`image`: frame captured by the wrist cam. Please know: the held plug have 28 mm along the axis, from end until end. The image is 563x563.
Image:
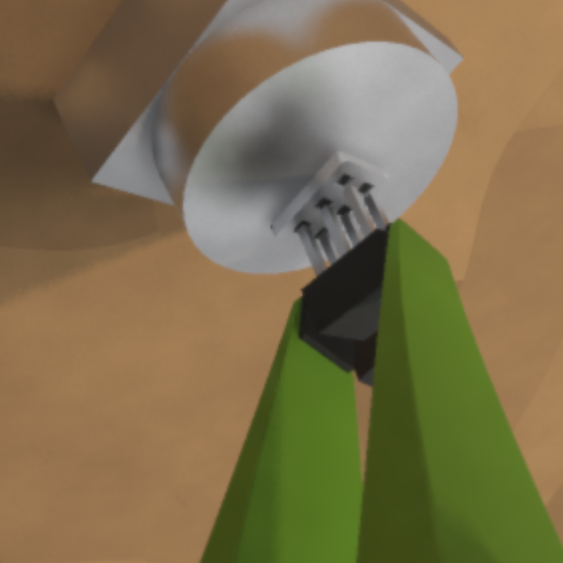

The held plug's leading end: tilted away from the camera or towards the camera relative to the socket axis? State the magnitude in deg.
4° towards
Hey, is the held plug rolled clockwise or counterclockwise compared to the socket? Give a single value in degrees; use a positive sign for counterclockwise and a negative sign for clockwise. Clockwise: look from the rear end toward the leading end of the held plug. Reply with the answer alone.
0
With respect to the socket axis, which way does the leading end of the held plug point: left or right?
right
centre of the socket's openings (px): (333, 208)
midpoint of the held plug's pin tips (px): (336, 212)
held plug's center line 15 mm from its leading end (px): (358, 262)
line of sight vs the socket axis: 55°
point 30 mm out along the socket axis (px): (392, 299)
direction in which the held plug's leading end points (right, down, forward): [-0.36, -0.81, 0.46]
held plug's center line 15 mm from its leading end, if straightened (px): (364, 256)
